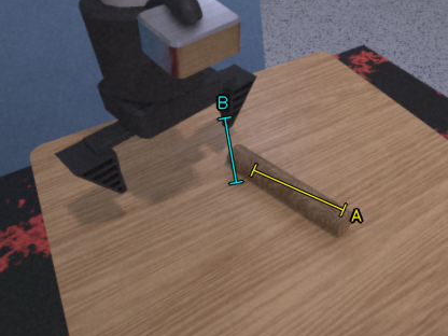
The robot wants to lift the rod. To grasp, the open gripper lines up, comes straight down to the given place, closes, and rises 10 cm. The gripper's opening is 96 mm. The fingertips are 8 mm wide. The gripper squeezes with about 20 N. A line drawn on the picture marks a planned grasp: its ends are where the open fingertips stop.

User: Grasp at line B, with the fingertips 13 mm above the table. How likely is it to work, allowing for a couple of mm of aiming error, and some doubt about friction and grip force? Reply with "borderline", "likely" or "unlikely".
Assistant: unlikely
